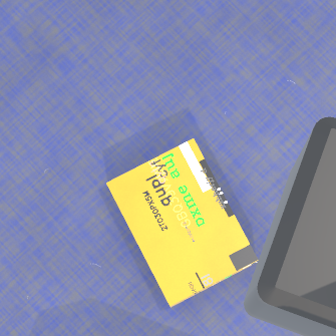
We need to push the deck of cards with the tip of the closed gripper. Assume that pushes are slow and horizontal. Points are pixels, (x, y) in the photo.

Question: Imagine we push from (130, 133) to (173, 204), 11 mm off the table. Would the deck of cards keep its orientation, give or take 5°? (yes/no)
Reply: yes

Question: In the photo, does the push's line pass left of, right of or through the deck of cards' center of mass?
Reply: Through it

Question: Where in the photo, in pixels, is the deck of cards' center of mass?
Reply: (182, 223)

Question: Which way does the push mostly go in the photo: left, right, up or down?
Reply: down
